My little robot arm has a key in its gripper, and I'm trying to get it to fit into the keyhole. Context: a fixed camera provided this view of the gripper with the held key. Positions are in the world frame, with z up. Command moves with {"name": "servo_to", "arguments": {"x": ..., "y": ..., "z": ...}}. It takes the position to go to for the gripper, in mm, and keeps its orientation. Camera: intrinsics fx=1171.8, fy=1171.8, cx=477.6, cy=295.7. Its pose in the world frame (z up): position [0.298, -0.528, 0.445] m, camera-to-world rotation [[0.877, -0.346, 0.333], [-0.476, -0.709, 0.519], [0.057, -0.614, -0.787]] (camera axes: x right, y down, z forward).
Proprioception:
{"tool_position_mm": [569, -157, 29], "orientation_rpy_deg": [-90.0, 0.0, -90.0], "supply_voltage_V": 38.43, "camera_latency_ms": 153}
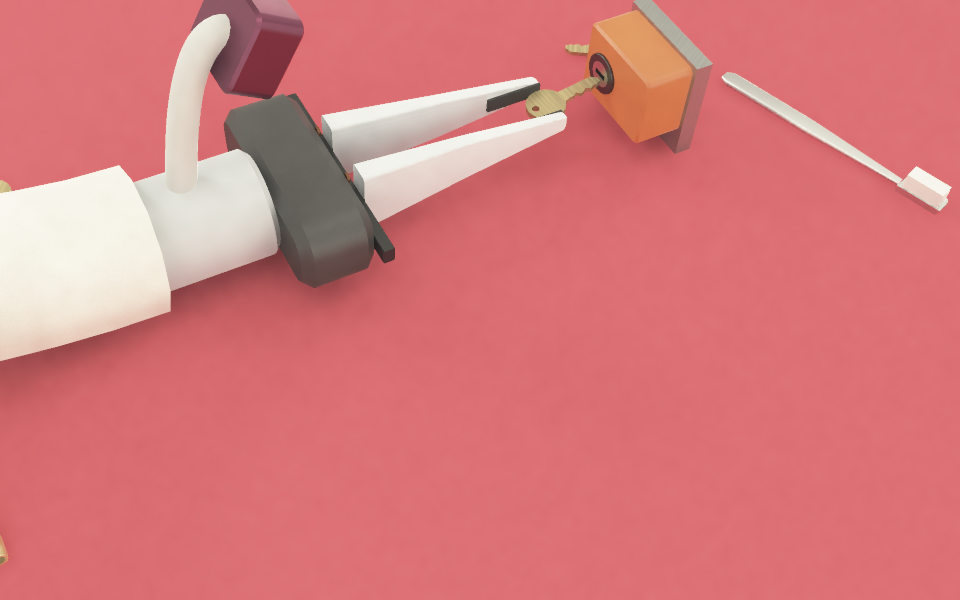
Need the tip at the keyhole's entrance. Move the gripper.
{"name": "servo_to", "arguments": {"x": 569, "y": -157, "z": 33}}
